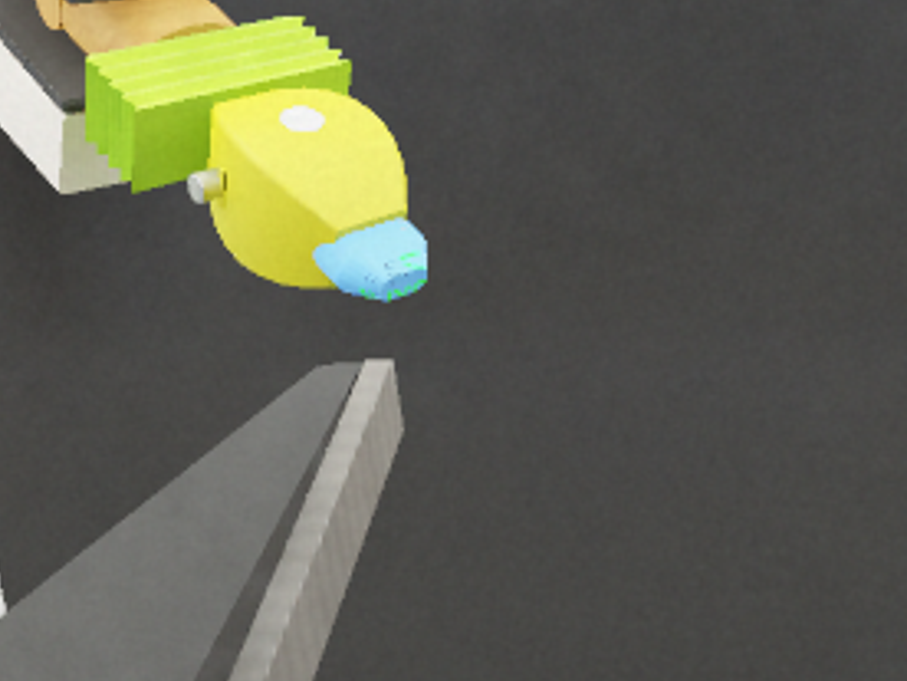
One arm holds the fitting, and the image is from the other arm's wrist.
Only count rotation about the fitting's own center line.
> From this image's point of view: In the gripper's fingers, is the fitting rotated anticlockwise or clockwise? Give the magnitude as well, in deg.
3.4° anticlockwise
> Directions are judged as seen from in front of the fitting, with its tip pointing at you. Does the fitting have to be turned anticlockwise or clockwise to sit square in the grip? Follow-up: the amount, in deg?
3.4° clockwise
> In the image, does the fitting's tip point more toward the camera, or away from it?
toward
